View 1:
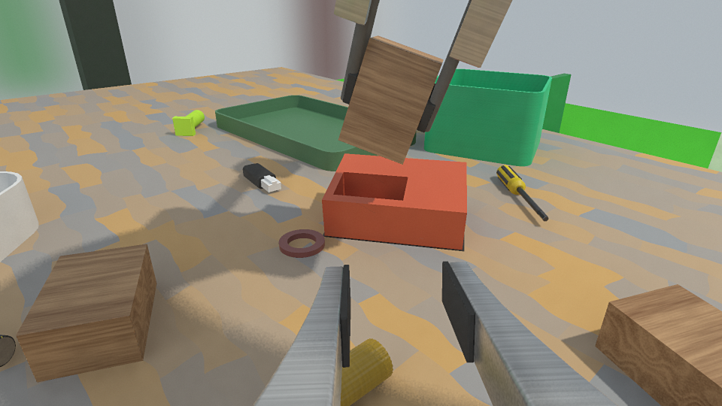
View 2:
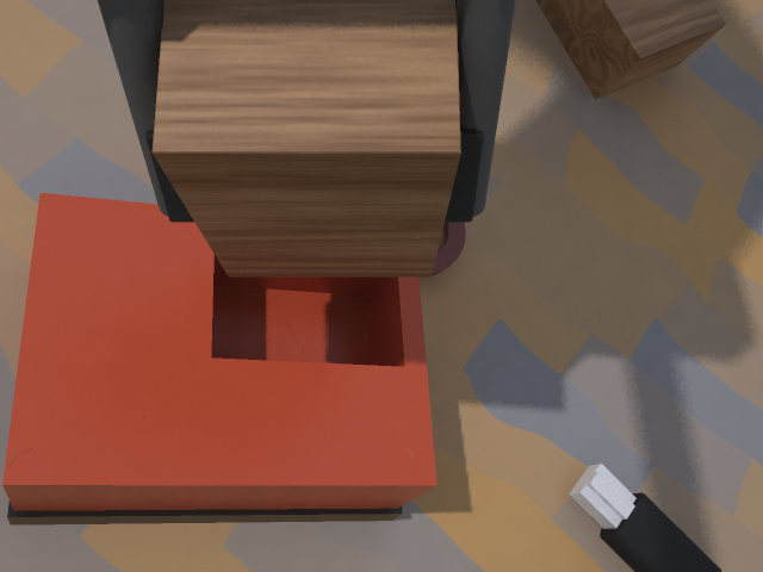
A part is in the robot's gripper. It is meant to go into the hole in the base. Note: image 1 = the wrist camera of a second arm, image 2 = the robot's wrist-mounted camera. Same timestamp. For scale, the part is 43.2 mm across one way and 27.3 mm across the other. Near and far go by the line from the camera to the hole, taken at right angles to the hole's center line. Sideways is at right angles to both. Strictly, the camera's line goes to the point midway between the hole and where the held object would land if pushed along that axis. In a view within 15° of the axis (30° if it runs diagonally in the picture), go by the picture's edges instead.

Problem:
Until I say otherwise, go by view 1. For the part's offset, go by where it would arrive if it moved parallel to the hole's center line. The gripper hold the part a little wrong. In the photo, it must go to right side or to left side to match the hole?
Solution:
Left side
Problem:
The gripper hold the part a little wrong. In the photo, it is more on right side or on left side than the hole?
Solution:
Right side
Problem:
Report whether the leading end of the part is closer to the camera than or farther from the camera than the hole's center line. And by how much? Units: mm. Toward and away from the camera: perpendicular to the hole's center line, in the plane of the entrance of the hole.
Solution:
6.1 mm closer
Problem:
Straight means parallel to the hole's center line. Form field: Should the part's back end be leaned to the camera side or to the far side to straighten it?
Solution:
The back end should be leaned 6° to the camera side.
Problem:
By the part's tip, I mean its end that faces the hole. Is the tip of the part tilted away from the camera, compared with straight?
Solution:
No
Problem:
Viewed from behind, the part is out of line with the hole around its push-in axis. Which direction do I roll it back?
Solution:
Counterclockwise
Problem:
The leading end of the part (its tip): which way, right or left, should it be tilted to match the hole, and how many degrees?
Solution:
Right, 19°
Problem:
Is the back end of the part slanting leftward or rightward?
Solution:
It slants rightward.
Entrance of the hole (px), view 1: (371, 185)
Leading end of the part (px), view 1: (374, 146)
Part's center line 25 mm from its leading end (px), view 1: (386, 110)
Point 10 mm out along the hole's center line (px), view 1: (371, 173)
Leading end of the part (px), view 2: (331, 217)
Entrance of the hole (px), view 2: (309, 301)
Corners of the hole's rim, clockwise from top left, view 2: (214, 236), (396, 252), (404, 366), (211, 357)
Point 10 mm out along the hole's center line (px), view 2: (319, 285)
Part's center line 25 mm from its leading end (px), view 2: (324, 171)
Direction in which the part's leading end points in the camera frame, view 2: [0.00, 0.27, 0.96]
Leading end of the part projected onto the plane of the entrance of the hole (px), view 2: (298, 280)
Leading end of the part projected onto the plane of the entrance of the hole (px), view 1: (374, 189)
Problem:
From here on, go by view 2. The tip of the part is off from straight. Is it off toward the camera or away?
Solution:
away
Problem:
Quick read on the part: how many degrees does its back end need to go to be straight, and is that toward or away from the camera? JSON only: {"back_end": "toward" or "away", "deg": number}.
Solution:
{"back_end": "away", "deg": 16}
